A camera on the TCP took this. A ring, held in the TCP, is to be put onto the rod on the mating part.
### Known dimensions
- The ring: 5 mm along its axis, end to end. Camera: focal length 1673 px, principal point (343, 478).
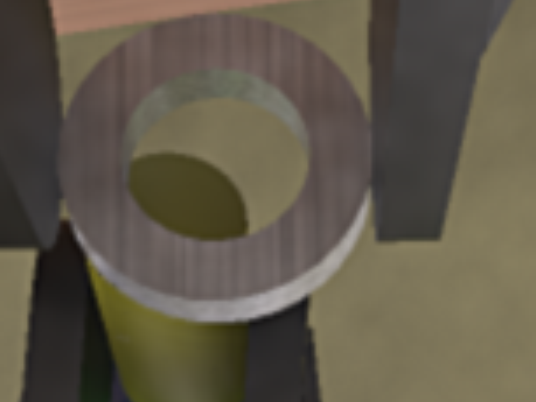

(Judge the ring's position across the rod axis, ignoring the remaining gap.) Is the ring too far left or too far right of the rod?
right

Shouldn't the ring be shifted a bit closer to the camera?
Yes

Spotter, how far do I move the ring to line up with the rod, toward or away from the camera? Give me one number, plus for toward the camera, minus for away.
+3 mm

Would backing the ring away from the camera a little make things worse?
Yes

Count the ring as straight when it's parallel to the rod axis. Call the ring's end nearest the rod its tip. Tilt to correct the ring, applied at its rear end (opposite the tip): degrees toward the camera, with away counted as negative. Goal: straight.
-5°
